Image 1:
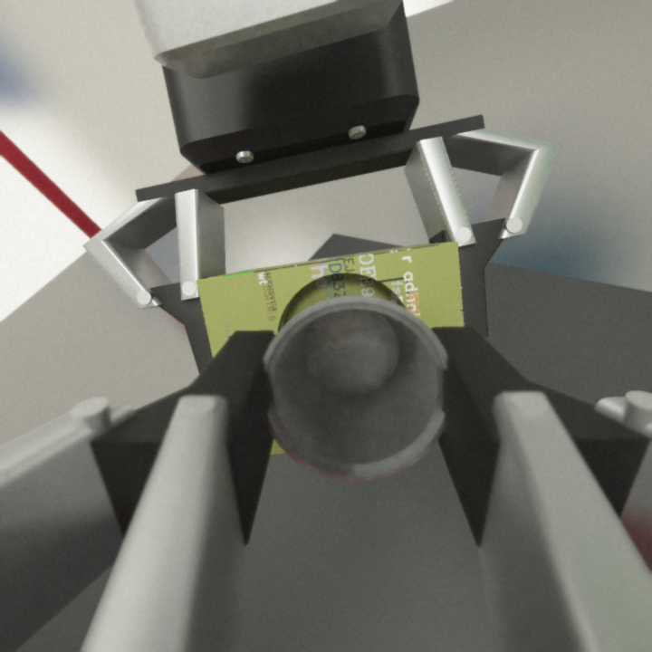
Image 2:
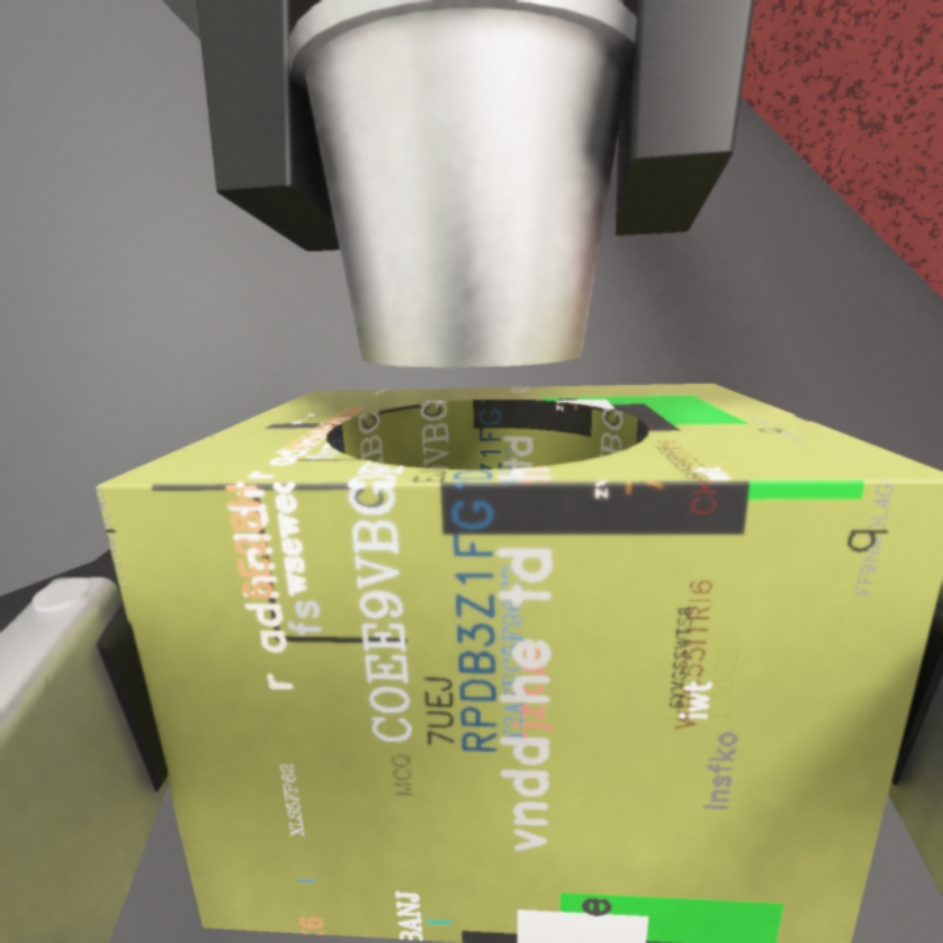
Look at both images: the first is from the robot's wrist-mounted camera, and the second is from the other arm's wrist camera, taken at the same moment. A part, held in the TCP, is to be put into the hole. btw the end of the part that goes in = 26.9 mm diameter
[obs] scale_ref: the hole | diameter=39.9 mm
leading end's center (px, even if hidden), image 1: (351, 350)
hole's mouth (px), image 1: (345, 341)
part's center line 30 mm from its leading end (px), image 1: (354, 392)
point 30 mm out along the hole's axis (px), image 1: (346, 375)
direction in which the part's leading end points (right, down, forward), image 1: [0.05, -0.20, 0.98]
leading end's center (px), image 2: (471, 355)
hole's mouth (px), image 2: (485, 425)
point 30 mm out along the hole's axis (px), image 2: (480, 161)
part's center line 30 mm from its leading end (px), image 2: (466, 74)
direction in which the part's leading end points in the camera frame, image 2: [0.02, 0.96, 0.29]
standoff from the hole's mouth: 0.9 cm
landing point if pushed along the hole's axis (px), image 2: (473, 424)
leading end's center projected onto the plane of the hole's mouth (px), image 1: (350, 342)

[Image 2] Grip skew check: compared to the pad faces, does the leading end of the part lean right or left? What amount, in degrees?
left, 1°

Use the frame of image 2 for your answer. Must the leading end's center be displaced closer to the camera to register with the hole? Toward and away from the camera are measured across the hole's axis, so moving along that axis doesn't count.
yes

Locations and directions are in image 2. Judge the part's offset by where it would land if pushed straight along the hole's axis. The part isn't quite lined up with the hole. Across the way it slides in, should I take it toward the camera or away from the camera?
toward
